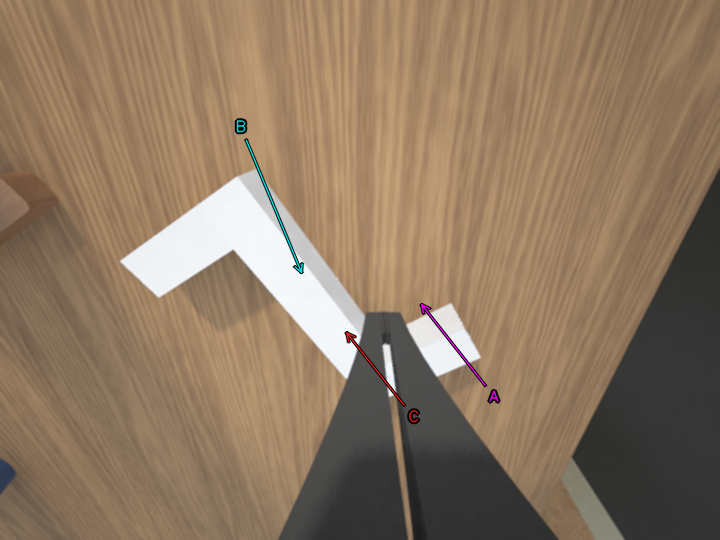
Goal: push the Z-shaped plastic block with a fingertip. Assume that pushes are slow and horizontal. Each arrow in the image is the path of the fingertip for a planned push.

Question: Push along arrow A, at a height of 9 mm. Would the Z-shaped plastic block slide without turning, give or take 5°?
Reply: No.
